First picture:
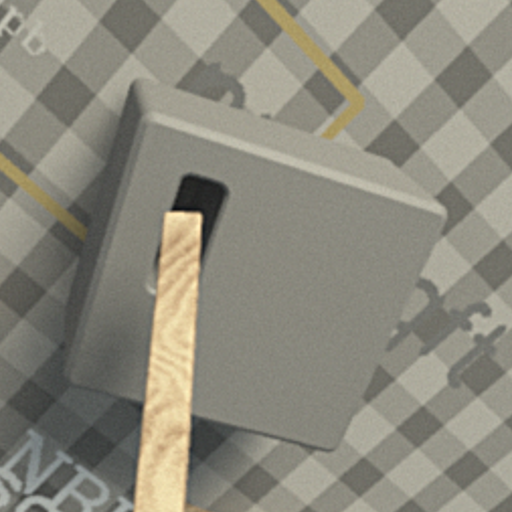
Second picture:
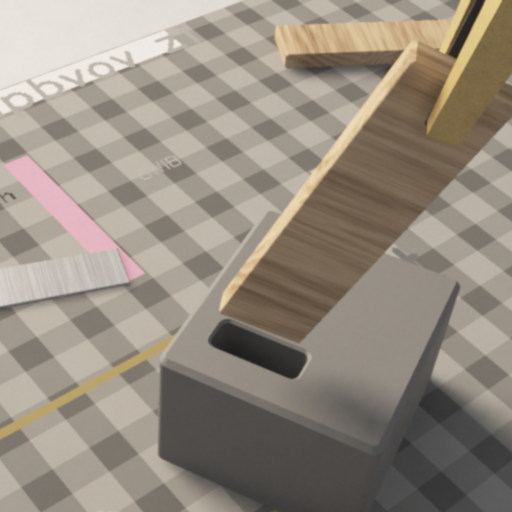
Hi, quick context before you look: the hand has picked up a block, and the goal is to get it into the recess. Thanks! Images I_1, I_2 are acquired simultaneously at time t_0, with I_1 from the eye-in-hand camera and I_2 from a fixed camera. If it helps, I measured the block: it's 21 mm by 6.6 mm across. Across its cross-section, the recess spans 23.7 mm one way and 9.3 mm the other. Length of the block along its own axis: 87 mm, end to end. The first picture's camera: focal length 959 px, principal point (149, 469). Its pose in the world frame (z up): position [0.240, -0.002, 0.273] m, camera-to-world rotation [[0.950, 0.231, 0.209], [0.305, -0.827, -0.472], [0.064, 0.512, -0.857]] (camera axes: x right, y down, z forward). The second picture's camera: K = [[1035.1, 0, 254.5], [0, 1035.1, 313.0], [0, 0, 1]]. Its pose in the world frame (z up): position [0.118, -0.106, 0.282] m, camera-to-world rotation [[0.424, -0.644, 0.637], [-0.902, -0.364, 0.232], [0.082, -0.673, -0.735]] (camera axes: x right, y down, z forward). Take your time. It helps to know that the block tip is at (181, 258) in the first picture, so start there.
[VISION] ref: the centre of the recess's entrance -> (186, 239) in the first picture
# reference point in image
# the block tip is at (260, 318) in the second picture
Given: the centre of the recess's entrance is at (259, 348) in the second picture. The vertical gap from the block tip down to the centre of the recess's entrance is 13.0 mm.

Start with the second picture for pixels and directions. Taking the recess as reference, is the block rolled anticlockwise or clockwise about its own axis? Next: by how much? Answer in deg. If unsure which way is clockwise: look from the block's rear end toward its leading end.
Anticlockwise, 18 degrees

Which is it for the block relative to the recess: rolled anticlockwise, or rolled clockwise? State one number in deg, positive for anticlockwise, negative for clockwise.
18

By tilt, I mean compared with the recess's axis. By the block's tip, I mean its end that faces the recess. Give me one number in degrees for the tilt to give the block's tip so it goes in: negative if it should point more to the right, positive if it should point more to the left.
-20°

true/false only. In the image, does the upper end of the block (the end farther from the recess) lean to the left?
false

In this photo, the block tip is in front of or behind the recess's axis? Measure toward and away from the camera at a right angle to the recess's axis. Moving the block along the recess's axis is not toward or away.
In front

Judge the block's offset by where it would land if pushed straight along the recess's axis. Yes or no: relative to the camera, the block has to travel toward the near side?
No

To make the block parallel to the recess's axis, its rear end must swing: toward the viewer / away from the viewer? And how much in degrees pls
Away, 9 degrees
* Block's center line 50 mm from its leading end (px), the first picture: (164, 467)
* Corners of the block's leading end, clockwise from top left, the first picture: (168, 213), (197, 214), (194, 299), (167, 298)
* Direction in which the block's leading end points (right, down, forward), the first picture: [0.07, -0.77, 0.63]
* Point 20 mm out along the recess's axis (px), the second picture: (266, 292)
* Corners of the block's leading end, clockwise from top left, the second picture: (224, 295), (299, 324), (296, 342), (221, 313)
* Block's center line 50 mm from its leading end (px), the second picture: (362, 198)
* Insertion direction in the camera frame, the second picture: [-0.08, 0.67, 0.74]
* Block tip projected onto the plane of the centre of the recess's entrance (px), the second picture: (256, 354)
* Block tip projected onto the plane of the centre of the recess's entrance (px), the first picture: (175, 236)
